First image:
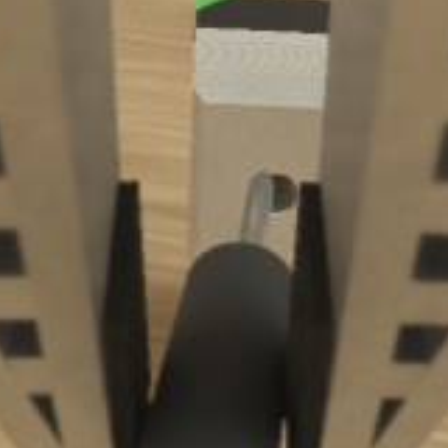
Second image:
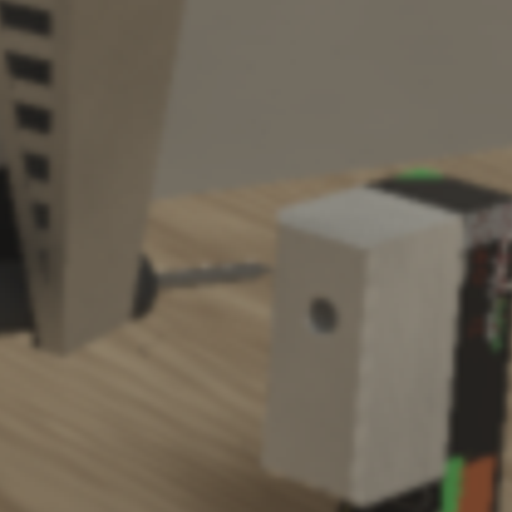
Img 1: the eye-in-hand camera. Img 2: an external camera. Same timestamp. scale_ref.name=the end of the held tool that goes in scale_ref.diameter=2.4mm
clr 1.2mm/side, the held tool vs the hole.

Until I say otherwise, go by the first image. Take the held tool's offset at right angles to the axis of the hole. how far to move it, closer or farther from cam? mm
farther, 8 mm
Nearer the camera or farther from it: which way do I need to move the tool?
Farther from it.
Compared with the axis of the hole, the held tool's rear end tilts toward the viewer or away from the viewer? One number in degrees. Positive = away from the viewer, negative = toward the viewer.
-6
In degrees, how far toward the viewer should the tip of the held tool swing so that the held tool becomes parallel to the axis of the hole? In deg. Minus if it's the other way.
6
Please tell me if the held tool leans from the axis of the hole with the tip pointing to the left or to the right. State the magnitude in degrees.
6 deg right
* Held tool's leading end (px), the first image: [264, 170]
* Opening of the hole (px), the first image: [275, 194]
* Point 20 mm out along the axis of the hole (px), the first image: [284, 303]
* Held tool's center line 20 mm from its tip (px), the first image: [245, 268]
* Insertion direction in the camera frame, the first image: [0.02, -0.67, 0.74]
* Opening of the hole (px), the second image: [321, 316]
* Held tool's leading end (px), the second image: [271, 268]
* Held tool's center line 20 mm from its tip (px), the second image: [156, 281]
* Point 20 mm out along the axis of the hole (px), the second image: [220, 348]
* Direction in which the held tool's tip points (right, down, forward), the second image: [0.74, -0.06, 0.67]
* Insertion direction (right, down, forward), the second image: [0.66, -0.17, 0.73]
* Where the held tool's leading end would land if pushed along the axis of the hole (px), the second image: [313, 256]
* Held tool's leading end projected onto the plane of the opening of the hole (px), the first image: [261, 132]
